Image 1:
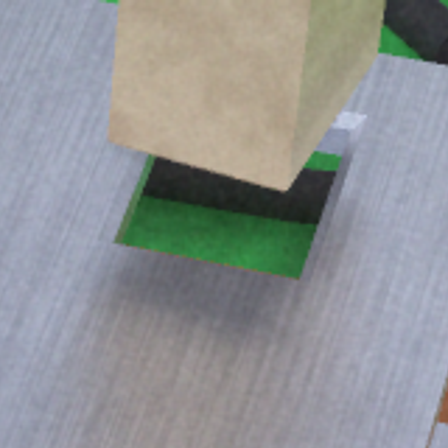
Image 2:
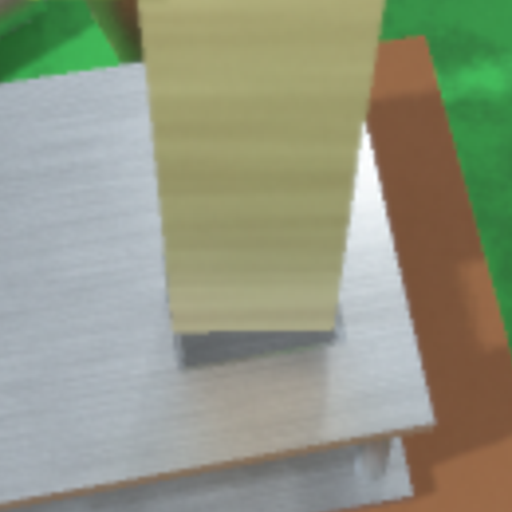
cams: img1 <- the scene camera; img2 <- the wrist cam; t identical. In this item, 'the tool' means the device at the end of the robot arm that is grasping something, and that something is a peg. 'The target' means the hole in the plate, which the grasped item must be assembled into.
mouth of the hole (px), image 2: (253, 297)
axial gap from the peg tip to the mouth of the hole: 7.0 mm
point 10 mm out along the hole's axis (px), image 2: (251, 269)
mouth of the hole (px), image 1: (234, 176)
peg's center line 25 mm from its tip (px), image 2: (254, 195)
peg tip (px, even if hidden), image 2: (252, 278)
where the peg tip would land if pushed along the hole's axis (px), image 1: (235, 176)
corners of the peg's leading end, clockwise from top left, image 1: (208, 21), (366, 64), (281, 191), (116, 145)
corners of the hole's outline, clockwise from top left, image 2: (169, 259), (318, 234), (339, 337), (184, 364)
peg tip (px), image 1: (243, 104)
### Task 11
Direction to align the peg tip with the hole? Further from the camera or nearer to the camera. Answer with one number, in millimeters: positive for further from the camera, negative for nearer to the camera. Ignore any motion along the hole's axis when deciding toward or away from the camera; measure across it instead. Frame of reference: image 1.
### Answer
-0.1
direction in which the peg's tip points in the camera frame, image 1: [-0.02, 0.67, 0.74]
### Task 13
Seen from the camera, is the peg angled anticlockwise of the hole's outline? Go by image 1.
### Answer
No
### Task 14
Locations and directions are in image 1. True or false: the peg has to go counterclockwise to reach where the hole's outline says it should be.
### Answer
True.
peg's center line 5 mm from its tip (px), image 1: (250, 49)
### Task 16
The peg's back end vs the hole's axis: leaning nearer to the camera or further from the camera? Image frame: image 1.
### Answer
further
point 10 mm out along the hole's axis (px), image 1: (247, 72)
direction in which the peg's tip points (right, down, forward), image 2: [-0.04, 0.57, 0.82]
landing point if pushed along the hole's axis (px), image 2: (253, 297)
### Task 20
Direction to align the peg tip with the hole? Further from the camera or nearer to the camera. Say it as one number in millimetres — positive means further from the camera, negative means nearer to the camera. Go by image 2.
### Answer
0.0
